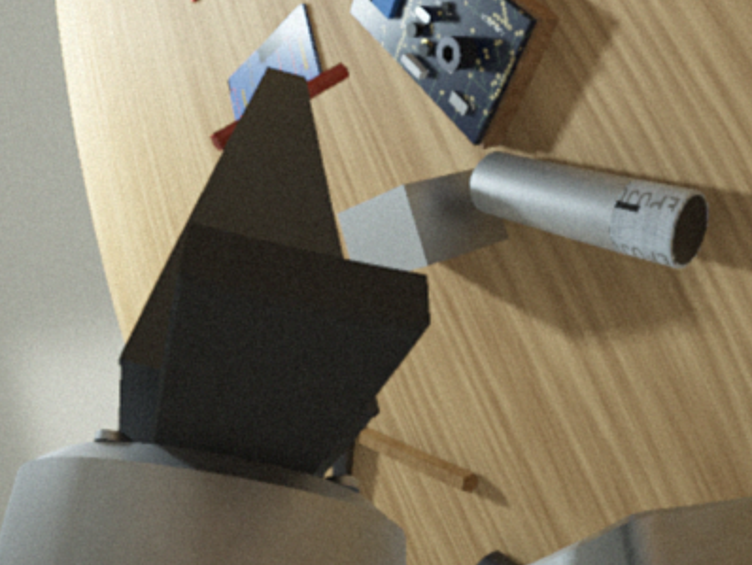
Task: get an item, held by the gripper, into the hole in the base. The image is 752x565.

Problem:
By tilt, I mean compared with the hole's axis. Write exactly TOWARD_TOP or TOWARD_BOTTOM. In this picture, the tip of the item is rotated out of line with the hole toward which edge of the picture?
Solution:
TOWARD_TOP
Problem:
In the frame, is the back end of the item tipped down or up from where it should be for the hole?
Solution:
down
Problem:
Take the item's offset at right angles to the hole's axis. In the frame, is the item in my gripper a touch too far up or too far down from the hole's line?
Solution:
down
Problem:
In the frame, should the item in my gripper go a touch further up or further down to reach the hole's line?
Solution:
up
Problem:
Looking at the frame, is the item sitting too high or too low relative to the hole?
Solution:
Too low
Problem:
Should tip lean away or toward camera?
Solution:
toward
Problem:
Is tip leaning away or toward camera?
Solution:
away
